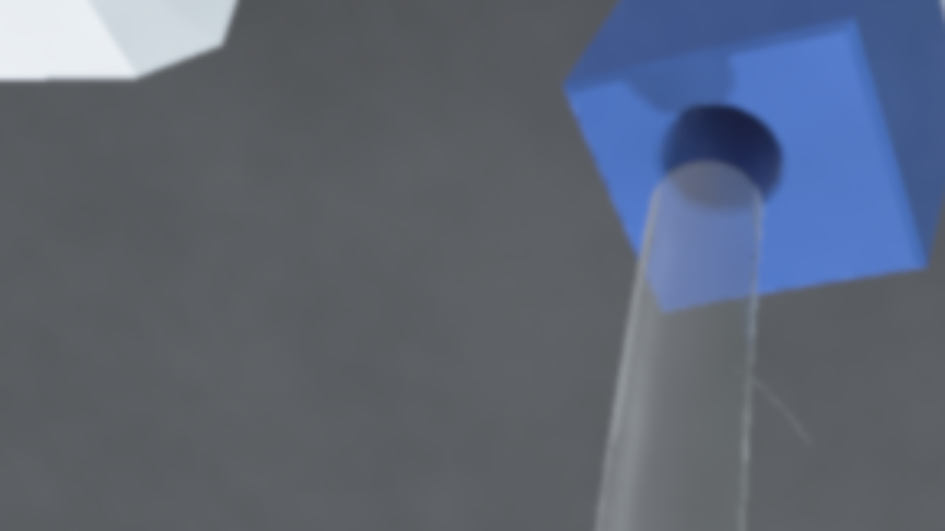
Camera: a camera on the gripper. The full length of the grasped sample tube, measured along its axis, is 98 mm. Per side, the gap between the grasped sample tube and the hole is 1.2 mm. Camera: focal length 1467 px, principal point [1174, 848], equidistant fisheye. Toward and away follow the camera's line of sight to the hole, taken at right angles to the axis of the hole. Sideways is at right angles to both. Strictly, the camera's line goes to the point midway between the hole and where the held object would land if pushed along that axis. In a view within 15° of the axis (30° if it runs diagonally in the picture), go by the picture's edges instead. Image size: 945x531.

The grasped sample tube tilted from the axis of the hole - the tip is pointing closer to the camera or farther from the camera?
farther
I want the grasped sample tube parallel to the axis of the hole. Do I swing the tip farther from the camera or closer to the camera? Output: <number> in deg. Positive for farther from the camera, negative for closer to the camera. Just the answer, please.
-7
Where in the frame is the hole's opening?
[719, 160]
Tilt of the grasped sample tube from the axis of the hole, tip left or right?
left
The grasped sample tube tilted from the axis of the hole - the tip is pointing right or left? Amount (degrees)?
left, 8°
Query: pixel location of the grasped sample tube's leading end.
[706, 206]
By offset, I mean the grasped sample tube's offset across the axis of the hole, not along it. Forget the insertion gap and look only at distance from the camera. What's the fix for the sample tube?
Move it away from the camera.
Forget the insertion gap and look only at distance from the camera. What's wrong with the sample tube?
Too close to the camera.
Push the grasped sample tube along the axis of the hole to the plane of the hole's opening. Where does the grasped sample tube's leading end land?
[732, 150]
